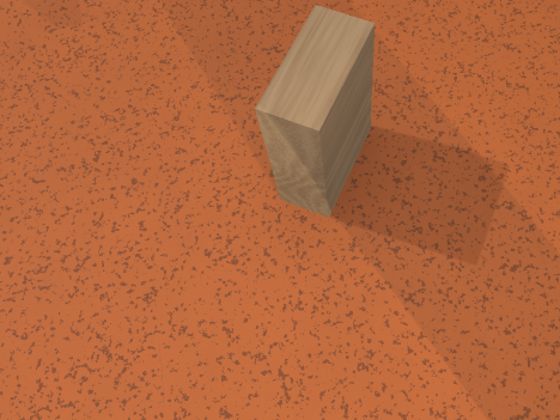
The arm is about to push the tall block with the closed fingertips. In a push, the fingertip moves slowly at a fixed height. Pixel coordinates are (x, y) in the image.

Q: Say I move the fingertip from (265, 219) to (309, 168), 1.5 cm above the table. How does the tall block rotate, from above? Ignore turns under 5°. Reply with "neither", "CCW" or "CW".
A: neither
